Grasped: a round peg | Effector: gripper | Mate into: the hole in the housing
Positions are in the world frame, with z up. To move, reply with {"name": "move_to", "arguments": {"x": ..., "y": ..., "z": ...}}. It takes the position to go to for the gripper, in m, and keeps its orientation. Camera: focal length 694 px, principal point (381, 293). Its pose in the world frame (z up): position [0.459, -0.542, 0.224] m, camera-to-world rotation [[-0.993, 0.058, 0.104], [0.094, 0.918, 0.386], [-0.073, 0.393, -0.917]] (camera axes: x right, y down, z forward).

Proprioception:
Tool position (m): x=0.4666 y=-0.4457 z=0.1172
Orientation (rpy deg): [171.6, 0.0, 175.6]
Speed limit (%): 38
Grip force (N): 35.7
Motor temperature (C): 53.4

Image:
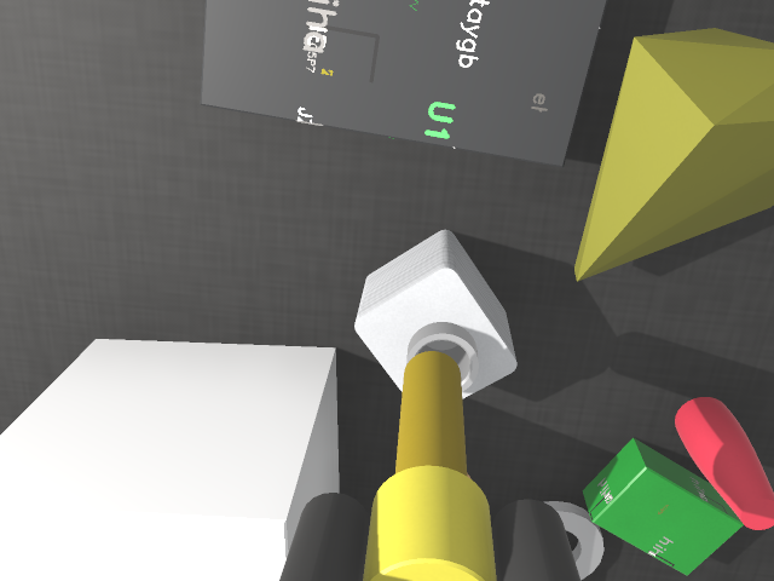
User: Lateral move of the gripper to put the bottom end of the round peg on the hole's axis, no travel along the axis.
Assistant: {"name": "move_to", "arguments": {"x": 0.4641, "y": -0.4401, "z": 0.1172}}
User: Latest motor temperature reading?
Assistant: 53.4 C
